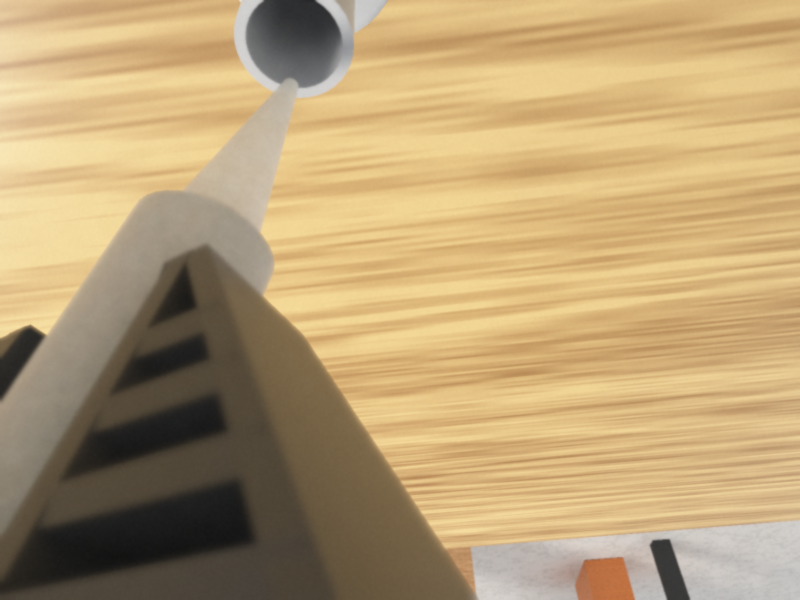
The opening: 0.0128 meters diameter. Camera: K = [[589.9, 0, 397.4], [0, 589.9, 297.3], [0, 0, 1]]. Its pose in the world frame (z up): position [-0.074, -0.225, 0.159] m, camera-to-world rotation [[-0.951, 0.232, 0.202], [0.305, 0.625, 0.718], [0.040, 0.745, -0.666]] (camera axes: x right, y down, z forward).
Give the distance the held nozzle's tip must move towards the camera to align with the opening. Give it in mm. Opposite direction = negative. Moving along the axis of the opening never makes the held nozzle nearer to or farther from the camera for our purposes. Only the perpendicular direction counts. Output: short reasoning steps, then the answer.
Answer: Tip at (291, 84), opening at (294, 43)
Gap along the axis ≈ 1.6 mm
Pushed straight in, it lands at (292, 79)
Its miss has a component of 35.5 px further from the camera
Scale that way ≈ 6.95 px/mm
Offset = 35.5 / 6.95 = 5.1 mm
=> 5.1
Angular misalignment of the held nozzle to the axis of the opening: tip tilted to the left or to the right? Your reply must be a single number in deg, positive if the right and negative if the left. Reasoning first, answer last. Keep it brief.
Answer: Tip at (291, 84)
20 mm back along its center line: (239, 180)
If it were straight, that would be at (277, 173)
The difference has a component of 36.6 px to the left
At about 8.94 px/mm, that's 36.6 / 8.94 = 4.1 mm
Its back end leans asin(4.1 / 20) = 12° that way, so its tip points to the right
=> 12
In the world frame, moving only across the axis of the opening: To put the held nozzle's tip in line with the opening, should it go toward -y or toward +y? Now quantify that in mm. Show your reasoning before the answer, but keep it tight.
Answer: Move to the right ≈ -0.4 mm, along [-0.83, 0.56, 0.00]
Move further from the camera ≈ -5.1 mm, along [0.56, 0.83, 0.00]
y: -0.4 × 0.56 + -5.1 × 0.83 = -4.5 mm
=> 4.5 mm -y
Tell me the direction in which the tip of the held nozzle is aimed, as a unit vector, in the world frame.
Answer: [-0.24, 0.01, -0.97]
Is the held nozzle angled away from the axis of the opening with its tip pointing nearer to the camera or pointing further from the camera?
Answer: Nearer
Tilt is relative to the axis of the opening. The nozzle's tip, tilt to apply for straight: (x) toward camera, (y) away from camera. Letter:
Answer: y
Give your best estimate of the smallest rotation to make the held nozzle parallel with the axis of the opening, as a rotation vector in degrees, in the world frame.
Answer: [0, -14, 0]
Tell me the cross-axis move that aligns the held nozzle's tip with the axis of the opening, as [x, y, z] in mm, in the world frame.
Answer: [-2.5, -4.5, 0.0]
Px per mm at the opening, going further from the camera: 7.3
